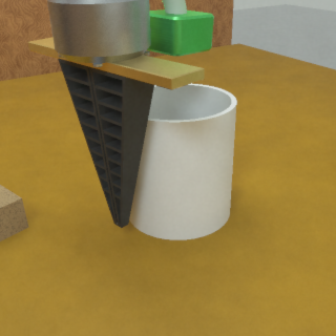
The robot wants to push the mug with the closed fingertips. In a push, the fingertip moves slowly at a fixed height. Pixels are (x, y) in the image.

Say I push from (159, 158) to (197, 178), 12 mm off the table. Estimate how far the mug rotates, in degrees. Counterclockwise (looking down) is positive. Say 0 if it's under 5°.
-16
